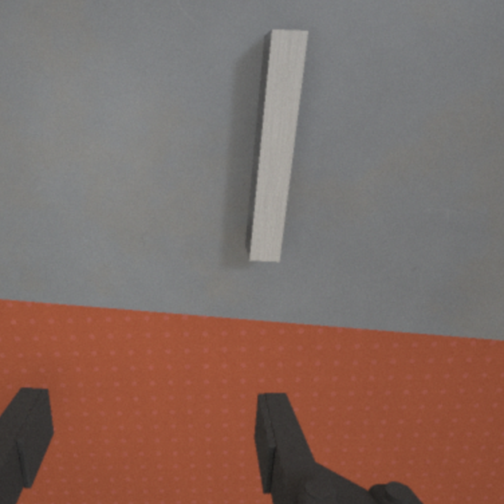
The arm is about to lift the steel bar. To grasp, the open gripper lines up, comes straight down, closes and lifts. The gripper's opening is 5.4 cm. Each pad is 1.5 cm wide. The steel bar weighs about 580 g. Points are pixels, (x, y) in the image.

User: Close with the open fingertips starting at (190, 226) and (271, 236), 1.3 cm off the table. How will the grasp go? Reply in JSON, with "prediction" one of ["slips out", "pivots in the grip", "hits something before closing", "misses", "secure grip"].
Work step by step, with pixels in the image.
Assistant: Way in: a finger hits the steel bar at (278, 234).
Answer: {"prediction": "hits something before closing"}
